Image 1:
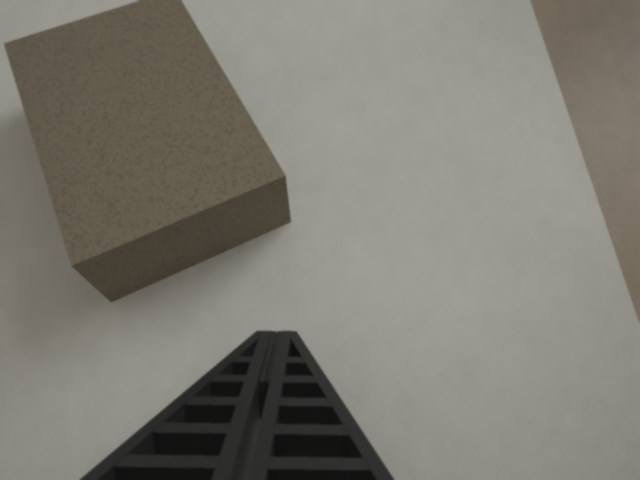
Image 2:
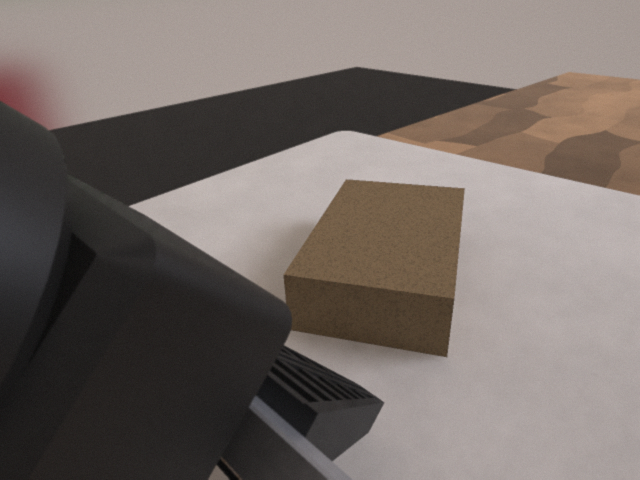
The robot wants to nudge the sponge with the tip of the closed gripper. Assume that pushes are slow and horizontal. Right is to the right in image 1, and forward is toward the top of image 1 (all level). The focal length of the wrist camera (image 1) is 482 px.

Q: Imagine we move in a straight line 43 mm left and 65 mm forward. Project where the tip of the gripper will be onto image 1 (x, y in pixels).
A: (168, 176)

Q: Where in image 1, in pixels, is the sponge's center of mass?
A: (145, 131)

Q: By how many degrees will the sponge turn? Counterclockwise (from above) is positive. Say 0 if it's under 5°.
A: 0

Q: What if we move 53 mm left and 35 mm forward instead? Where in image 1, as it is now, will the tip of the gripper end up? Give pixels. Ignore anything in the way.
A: (128, 245)

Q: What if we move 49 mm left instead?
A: (117, 347)
